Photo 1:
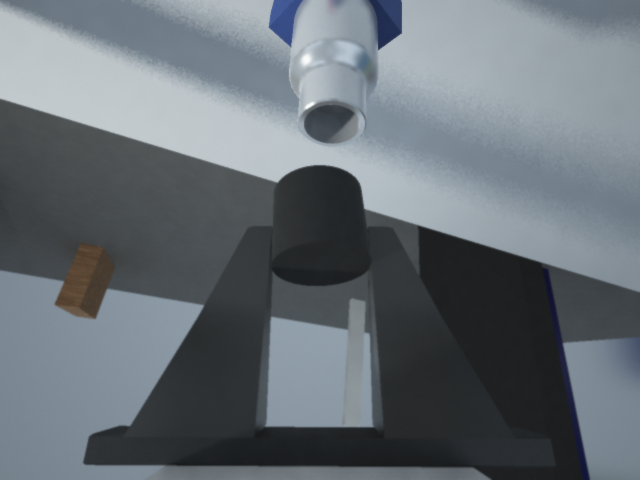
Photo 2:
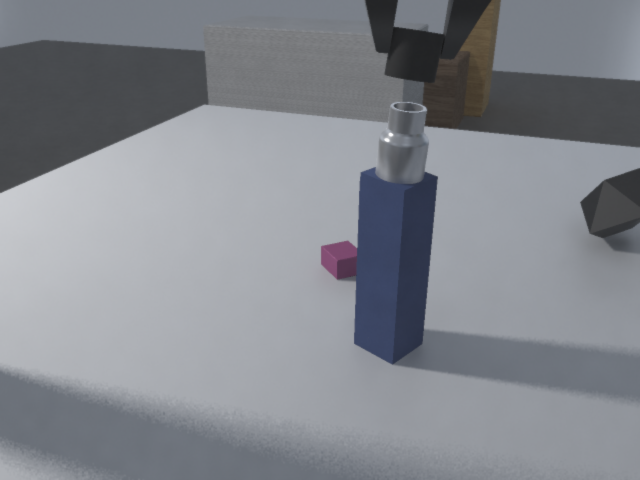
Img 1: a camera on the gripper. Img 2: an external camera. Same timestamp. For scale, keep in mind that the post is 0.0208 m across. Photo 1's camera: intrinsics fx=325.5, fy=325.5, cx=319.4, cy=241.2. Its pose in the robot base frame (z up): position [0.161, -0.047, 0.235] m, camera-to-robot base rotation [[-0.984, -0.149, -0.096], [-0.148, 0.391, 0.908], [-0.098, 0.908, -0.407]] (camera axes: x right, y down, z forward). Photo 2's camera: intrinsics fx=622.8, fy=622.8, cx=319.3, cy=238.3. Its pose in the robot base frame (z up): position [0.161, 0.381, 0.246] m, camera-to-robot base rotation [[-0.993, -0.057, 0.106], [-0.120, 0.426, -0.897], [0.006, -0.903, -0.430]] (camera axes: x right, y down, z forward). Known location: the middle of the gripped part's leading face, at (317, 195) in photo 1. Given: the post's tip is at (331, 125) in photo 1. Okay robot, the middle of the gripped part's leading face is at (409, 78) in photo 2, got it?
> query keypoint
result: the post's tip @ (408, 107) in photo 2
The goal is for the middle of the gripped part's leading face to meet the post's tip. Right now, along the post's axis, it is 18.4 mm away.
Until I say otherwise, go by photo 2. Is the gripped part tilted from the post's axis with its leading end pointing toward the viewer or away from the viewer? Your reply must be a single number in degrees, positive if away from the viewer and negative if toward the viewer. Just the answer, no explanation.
-10
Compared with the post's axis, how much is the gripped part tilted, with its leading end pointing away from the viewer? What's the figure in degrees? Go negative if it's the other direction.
-10
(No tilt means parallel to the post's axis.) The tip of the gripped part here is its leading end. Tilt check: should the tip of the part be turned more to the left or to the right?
right
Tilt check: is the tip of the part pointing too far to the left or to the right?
left
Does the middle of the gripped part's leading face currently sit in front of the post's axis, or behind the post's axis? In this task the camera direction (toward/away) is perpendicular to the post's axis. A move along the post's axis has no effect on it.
In front
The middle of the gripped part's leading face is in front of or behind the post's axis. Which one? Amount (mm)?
10.5 mm in front
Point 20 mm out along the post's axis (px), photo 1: (329, 183)
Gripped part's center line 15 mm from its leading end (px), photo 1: (320, 236)
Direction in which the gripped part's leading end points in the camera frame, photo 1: [-0.05, -0.86, 0.51]
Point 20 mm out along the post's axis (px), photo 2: (413, 71)
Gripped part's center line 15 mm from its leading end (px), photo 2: (414, 49)
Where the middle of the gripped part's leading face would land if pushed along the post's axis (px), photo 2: (404, 112)
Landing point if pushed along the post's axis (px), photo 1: (320, 146)
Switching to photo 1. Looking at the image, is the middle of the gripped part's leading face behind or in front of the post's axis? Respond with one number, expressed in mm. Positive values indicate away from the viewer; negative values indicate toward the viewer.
10.1
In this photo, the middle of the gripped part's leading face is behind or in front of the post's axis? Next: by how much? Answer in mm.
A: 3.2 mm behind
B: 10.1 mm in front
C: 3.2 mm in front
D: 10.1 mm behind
D
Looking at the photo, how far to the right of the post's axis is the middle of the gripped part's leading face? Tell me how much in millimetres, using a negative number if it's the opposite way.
-3.4
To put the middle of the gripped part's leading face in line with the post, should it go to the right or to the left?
Right
